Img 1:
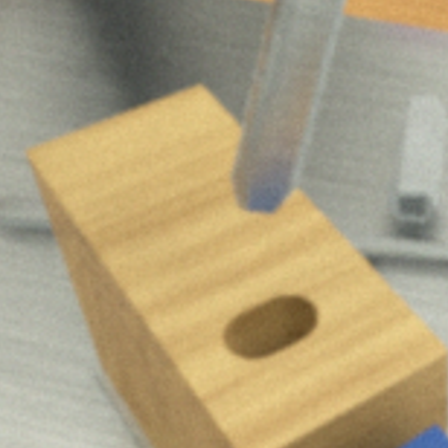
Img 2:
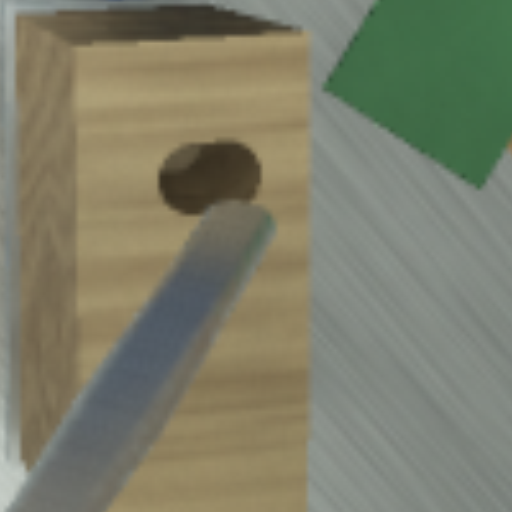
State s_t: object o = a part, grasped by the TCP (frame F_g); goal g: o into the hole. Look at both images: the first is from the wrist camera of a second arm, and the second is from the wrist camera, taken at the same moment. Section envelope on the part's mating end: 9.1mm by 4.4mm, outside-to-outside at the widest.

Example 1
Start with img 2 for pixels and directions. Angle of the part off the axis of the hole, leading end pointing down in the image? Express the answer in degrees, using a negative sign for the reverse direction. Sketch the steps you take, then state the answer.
Leading end at [247, 212]
50 mm back along its center line: [140, 382]
If it were straight, that would be at [378, 301]
The difference has a component of 80.3 px down in the image
At about 9.74 px/mm, that's 80.3 / 9.74 = 8.2 mm
Its rear end leans asin(8.2 / 50) = 9° that way, so its leading end points up in the image
=> -9
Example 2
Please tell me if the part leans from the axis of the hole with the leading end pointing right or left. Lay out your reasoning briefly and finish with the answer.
Leading end at [247, 212]
50 mm back along its center line: [140, 382]
If it were straight, that would be at [378, 301]
The difference has a component of 220.1 px left
At about 9.87 px/mm, that's 220.1 / 9.87 = 22.3 mm
Its rear end leans asin(22.3 / 50) = 26° that way, so its leading end points right
=> Right
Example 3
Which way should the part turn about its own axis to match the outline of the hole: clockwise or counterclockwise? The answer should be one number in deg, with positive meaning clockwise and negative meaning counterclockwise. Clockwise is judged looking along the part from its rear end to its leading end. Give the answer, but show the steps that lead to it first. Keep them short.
Across its leading end, its midline runs from [226, 207] to [268, 217]
Matched to the hole, that would run from [226, 211] to [268, 213]
So it's rolled about 12° clockwise
=> -12
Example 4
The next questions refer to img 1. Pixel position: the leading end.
[257, 208]
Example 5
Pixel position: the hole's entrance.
[271, 326]
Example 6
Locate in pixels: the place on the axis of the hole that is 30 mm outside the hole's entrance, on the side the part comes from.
[246, 176]
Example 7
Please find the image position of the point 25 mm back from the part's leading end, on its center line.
[302, 31]
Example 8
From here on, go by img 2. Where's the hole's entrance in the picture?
[210, 177]
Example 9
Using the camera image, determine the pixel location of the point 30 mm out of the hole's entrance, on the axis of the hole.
[269, 217]
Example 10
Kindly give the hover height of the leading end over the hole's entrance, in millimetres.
23.2 mm
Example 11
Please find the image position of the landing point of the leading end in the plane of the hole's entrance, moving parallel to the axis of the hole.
[203, 182]
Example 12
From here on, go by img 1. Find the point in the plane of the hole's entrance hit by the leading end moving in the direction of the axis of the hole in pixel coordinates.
[275, 320]
